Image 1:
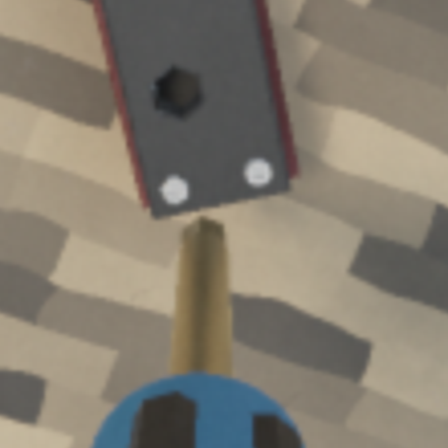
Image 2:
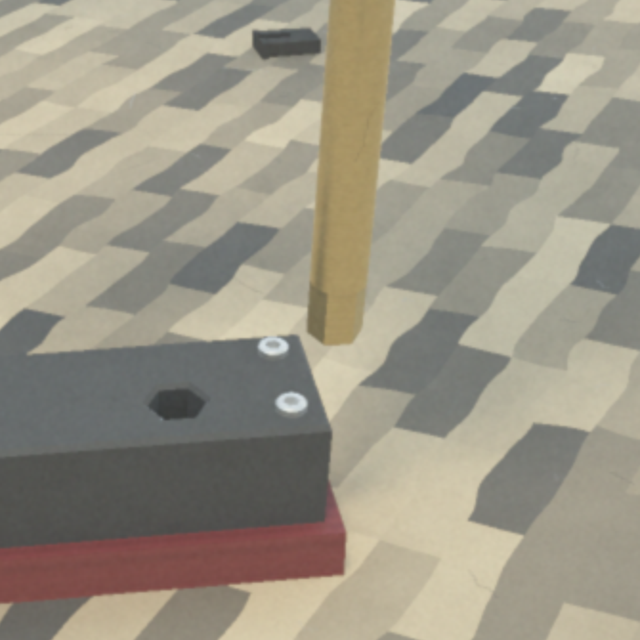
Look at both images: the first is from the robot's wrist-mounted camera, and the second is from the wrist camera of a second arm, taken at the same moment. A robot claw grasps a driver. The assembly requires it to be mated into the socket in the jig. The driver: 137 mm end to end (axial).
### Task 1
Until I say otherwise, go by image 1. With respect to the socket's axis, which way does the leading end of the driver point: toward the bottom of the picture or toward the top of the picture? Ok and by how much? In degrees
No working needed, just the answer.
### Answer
0.0 deg

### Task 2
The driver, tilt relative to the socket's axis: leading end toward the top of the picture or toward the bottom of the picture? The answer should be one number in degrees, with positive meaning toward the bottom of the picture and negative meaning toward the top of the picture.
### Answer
0.0

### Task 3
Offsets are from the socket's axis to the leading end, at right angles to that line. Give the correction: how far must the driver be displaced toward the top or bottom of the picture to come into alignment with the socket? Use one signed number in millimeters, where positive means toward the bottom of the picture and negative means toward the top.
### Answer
-24 mm

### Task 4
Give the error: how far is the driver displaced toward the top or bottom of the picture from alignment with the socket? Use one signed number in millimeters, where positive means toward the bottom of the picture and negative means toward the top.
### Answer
+24 mm

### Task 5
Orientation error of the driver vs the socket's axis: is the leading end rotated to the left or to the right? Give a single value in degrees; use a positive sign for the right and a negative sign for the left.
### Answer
1.9

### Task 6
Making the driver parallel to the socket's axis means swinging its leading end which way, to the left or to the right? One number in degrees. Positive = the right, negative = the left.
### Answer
-1.9

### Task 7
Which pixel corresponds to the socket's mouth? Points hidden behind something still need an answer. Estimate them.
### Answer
(177, 93)

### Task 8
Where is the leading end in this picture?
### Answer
(204, 237)

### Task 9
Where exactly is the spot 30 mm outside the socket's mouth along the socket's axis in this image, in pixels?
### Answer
(178, 132)

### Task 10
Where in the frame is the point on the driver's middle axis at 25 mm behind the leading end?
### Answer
(203, 287)

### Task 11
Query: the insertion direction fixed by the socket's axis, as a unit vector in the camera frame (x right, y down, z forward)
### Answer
[-0.02, -0.32, 0.95]

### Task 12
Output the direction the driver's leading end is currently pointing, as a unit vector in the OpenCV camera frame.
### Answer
[0.01, -0.32, 0.95]

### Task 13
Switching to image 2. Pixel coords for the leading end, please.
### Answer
(333, 333)

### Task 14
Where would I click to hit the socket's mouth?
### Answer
(176, 400)

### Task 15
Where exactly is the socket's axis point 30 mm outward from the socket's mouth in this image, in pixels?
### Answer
(178, 234)

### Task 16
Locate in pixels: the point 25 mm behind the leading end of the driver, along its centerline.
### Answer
(346, 191)

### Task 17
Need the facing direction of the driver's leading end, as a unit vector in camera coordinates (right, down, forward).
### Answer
[0.03, 0.75, 0.66]

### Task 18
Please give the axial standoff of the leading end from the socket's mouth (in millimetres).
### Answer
11

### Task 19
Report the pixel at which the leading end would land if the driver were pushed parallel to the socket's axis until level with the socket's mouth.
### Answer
(329, 390)

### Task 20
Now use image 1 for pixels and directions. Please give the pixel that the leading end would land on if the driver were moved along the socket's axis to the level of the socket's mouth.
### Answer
(203, 218)

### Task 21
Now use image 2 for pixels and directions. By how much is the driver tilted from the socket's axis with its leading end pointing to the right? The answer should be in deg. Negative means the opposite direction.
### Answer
0.0
